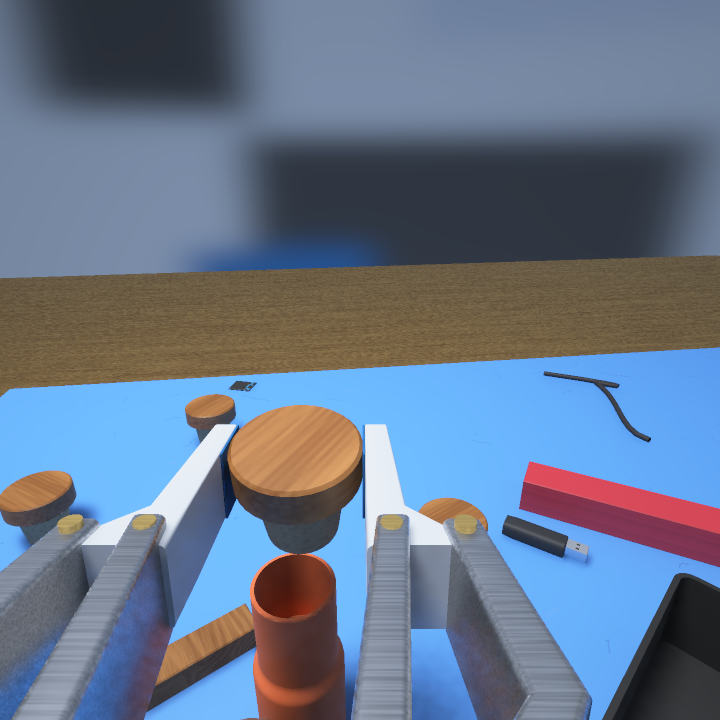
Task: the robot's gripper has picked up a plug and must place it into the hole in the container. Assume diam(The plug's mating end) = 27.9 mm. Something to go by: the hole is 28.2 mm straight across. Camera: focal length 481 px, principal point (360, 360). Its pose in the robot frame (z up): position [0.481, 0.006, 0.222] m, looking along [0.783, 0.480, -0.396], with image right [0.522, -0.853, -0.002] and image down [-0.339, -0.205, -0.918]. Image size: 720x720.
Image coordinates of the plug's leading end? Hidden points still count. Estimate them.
(303, 523)
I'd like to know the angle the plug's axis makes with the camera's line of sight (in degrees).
40°
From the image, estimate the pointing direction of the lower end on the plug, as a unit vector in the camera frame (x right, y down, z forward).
[0.00, 0.85, 0.52]
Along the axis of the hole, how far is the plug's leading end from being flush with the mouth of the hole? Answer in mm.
33.0 mm
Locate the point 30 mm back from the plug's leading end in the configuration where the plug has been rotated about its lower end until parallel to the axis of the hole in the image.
(298, 445)
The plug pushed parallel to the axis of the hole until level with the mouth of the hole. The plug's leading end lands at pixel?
(307, 596)
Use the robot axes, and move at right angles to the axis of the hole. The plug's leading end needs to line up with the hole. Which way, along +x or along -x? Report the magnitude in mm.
+x, 1.5 mm
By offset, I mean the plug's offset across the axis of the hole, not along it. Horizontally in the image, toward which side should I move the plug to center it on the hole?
The left.
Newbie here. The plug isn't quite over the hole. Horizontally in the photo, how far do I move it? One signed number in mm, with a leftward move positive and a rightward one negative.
+4.8 mm
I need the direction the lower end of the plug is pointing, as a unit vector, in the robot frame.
[0.12, 0.08, -0.99]
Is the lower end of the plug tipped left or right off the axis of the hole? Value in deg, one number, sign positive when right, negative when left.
1
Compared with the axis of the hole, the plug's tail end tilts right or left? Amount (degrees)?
Left, 1°
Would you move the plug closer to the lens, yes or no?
No
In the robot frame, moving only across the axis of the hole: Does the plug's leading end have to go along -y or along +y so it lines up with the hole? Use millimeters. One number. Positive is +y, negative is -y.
7.7
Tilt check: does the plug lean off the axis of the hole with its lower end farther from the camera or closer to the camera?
Farther
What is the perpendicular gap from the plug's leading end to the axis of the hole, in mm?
7.8 mm
